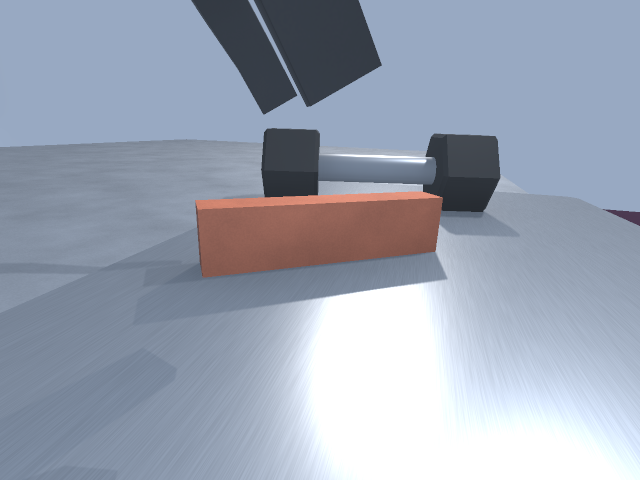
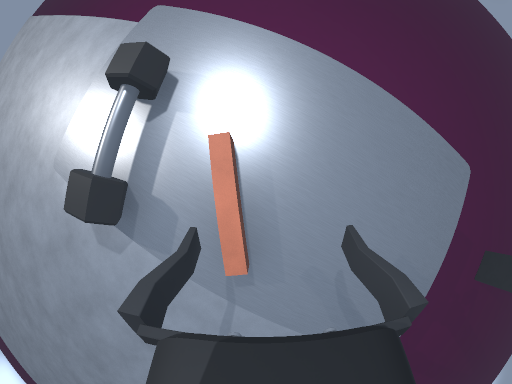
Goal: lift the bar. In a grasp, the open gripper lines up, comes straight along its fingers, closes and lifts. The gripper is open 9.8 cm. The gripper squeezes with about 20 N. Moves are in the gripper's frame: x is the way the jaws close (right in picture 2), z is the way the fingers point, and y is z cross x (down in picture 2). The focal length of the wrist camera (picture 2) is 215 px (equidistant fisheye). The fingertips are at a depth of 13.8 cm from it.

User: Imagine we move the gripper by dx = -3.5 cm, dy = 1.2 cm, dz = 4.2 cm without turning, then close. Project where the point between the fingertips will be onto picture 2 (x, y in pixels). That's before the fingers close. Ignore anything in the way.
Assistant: (229, 218)

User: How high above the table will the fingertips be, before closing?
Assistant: 3.3 cm

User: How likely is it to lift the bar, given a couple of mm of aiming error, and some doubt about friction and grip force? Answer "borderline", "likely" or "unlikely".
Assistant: borderline
